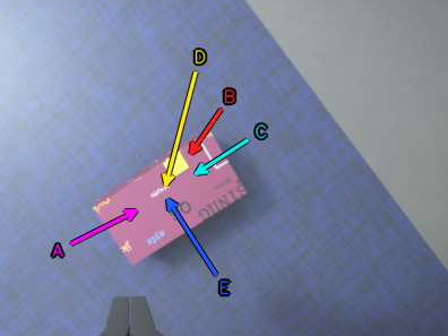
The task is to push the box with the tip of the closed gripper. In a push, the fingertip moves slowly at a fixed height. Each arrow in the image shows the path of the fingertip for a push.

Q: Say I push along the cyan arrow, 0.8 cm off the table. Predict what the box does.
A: It slides along with almost no turn.

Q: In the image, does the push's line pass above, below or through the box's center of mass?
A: Through it

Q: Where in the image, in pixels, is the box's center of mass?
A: (166, 196)

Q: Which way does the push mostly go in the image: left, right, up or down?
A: left

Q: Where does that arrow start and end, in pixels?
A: From (247, 140) to (196, 173)
